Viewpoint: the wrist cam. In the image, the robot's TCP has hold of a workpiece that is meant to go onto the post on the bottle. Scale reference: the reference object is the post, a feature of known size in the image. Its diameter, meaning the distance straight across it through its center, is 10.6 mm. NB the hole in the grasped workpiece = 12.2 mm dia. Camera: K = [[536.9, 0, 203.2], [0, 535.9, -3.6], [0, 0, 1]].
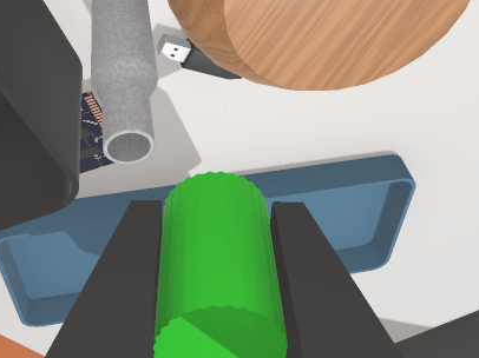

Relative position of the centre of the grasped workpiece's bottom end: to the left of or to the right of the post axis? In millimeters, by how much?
13.6 mm right

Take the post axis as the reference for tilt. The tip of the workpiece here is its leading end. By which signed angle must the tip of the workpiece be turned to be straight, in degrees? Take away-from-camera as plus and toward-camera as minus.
-11.0°

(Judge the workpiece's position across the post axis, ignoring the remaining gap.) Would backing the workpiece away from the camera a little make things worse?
No

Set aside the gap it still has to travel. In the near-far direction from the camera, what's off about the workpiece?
It's too near the camera.

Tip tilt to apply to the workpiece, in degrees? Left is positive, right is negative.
+8.2°

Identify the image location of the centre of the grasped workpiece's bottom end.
(215, 211)

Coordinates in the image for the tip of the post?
(129, 147)

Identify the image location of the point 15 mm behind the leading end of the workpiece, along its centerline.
(218, 300)

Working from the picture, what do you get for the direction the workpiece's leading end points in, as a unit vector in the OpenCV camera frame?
[-0.01, -0.41, 0.91]

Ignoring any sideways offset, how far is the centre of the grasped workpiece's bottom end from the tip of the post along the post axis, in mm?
25.0 mm

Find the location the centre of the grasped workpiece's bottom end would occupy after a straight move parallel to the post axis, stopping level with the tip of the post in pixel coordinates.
(192, 97)

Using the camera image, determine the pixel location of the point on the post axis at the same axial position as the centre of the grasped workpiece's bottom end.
(136, 266)
